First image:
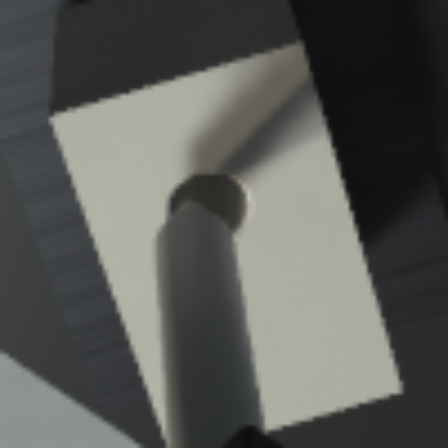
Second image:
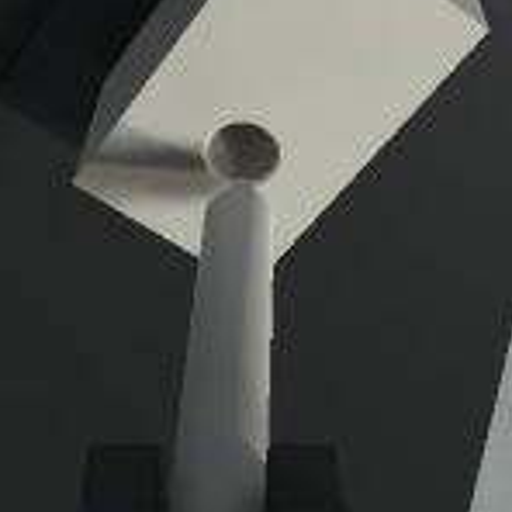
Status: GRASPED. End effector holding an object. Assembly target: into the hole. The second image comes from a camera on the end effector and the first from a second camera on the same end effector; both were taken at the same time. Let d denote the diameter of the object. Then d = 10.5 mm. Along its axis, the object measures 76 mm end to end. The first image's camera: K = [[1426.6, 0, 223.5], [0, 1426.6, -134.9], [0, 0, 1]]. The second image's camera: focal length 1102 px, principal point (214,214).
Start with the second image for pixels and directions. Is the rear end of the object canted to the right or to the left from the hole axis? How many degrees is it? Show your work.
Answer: Leading end at (241,185)
50 mm back along its center line: (224,412)
If it were straight, that would be at (224,412)
The difference has a component of 0.0 px to the left
At about 8.45 px/mm, that's 0.0 / 8.45 = 0.0 mm
Its rear end leans asin(0.0 / 50) = 0° that way
Answer: 0 deg
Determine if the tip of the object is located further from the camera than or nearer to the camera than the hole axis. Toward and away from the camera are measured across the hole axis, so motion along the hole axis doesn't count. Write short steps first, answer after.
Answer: The second image: leading end at (241,185), hole at (241,155)
The first image: leading end at (189,208), hole at (209,209)
Let g be the gap along the axis, d the offset away from the second image's camera, and s the offset to the right in the second image
s ≈ 0.4 mm
In the second image it looks 4.6 mm out along the axis: 0.52 g + 0.86 d = 4.6
In the first image it looks -0.6 mm out along the axis: 0.52 g - 0.65 d + 0.55 s = -0.6
Solving: g = 2.9 mm, d = 3.6 mm
Answer: further
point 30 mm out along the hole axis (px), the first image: (228,343)
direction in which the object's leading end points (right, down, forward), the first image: [-0.08, -0.30, 0.95]
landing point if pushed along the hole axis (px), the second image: (242,174)
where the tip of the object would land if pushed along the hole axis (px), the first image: (188,196)
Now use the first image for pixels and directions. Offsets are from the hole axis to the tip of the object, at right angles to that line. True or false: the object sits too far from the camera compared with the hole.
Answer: False
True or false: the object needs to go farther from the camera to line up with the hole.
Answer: True
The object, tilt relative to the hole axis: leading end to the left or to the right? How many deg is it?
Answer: 0 deg
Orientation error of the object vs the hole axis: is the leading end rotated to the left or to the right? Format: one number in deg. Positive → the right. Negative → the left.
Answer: 0
